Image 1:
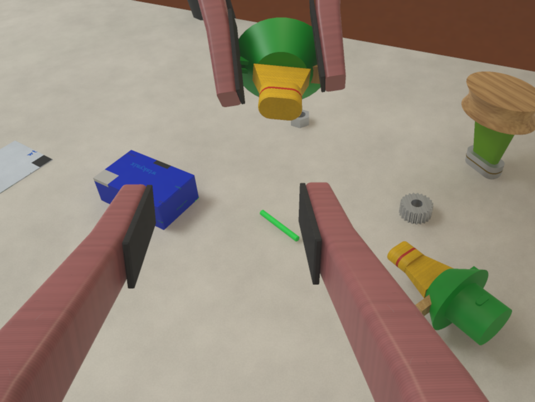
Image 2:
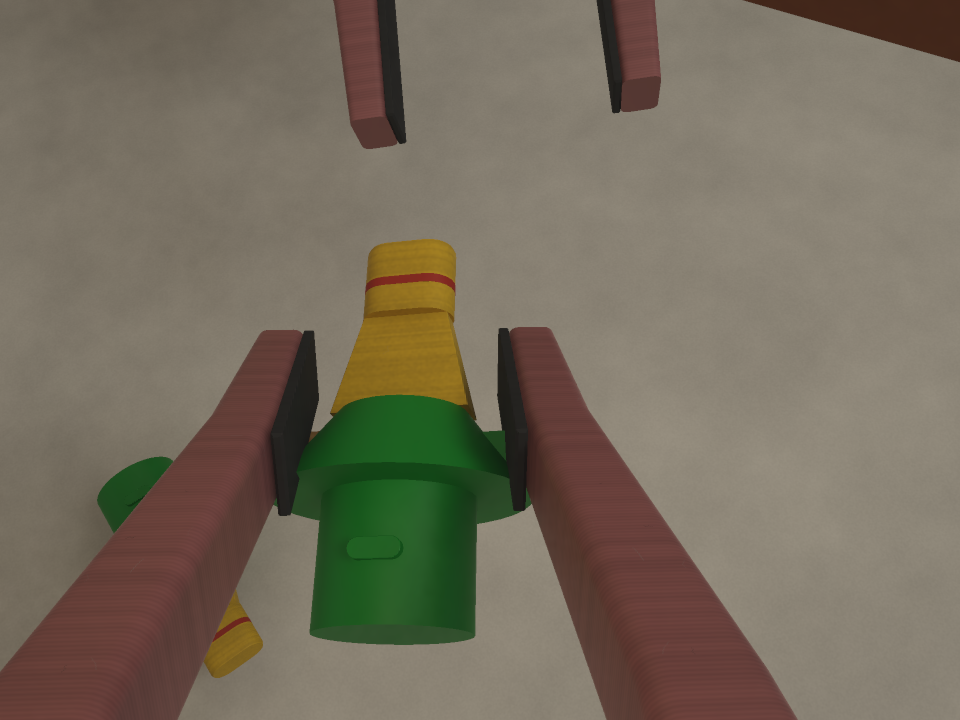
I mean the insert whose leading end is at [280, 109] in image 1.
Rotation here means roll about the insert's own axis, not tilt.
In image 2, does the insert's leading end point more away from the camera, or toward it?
away

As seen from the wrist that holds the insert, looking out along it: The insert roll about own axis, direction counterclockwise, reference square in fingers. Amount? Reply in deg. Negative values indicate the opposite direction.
13.7

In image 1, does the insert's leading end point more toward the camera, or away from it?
toward
